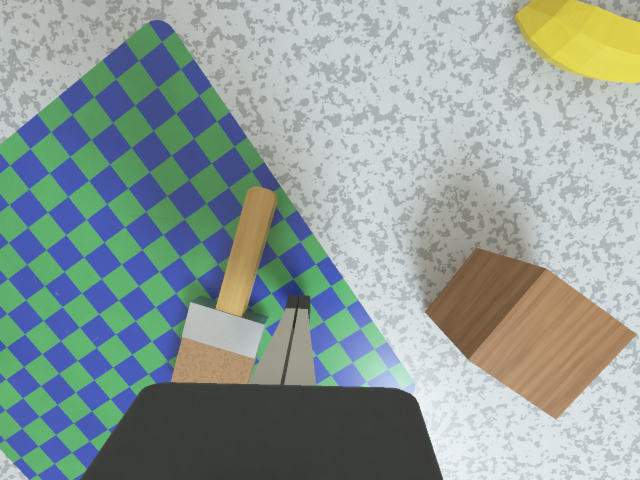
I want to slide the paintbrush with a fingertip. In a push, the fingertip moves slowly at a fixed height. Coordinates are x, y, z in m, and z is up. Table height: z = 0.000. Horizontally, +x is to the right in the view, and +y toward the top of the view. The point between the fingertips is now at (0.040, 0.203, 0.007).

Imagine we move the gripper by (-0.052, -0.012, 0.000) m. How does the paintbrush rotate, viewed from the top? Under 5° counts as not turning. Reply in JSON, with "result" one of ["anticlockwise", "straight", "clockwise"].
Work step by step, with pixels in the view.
The push goes from (299, 303) to (224, 318).
In the view, it goes mostly left.
The center of mass is at (228, 319).
The push's line passes through the center of mass.
Pushing left, through the center of mass, slides it with almost no turn.
Answer: {"result": "straight"}

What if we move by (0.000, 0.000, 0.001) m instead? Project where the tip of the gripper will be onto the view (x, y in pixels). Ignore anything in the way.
(299, 303)
